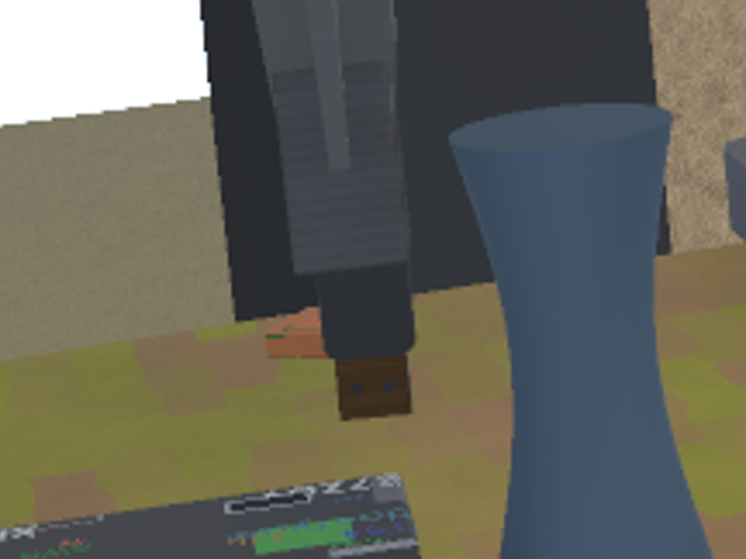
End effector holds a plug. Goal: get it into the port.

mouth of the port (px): (268, 502)
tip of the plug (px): (376, 412)
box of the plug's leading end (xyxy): [340, 403, 412, 421]
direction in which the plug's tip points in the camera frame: [0.06, 0.96, 0.28]
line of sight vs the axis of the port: 73.3°
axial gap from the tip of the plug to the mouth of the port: 9.2 mm
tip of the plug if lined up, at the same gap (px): (262, 447)
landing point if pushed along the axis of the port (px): (382, 465)

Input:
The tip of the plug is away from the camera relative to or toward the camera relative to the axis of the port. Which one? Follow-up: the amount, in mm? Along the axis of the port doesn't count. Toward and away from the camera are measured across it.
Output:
11.9 mm away

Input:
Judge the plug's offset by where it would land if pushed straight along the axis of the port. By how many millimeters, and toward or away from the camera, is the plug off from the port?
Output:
11.9 mm away from the camera.

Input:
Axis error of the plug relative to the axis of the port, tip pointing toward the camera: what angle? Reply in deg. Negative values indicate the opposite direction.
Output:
-10.3

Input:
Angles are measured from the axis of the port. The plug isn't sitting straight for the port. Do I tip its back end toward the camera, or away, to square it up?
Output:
Away

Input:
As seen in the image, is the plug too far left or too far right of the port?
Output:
Too far right

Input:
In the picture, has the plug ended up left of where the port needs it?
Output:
No
